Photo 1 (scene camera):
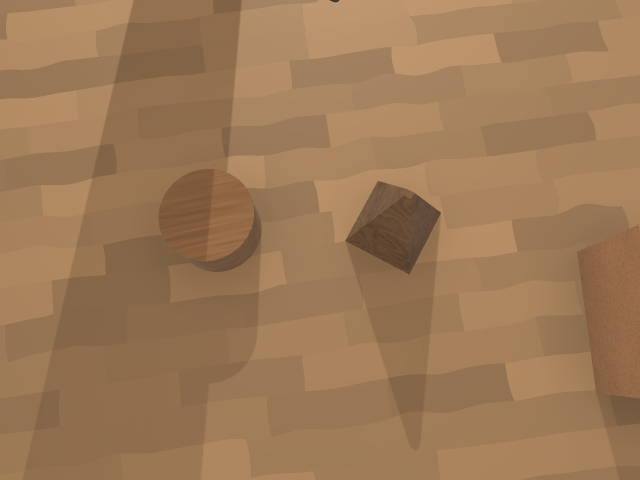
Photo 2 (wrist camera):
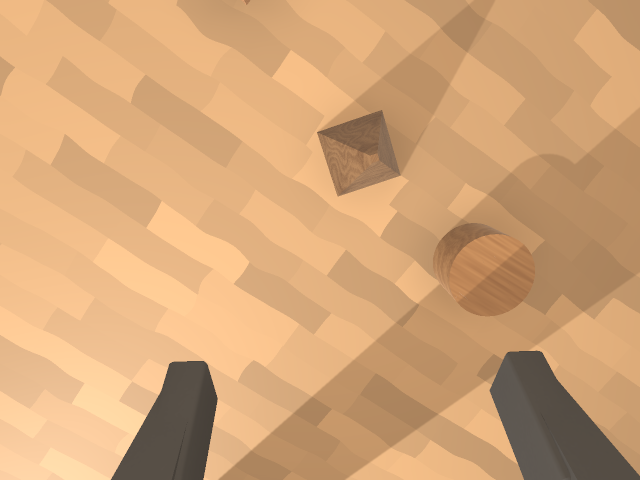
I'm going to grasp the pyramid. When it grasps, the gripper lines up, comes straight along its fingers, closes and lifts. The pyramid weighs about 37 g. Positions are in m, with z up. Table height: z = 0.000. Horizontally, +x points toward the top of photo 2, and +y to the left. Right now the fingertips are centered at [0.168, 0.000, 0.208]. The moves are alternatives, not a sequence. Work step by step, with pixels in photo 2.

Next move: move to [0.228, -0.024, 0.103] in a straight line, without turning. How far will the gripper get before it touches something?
Path of the gripper's tip: [355, 376] to [387, 136]
Height above the table: 0.208 m to 0.103 m
Nothing is in the way.
Answer: All the way

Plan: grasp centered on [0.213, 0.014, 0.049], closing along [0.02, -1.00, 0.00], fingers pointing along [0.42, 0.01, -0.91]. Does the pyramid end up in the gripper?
Open fingertips: [246, 164] and [364, 161]
Their height above the table: 0.049 m
Way in: a finger hits the pyramid at [371, 163].
Answer: No.
